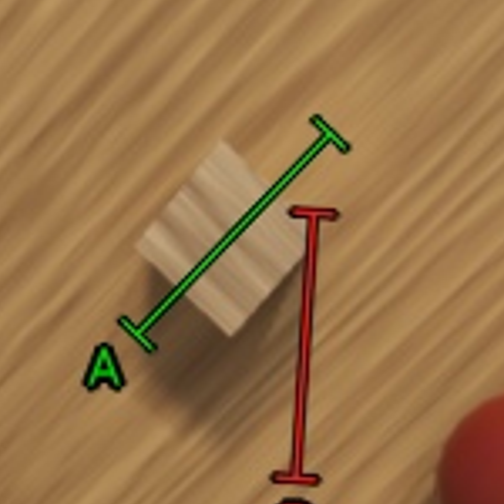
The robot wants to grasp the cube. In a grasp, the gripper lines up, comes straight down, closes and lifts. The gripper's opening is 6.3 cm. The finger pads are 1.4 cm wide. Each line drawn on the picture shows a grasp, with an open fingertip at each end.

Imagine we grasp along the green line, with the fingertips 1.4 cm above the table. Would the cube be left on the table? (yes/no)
no
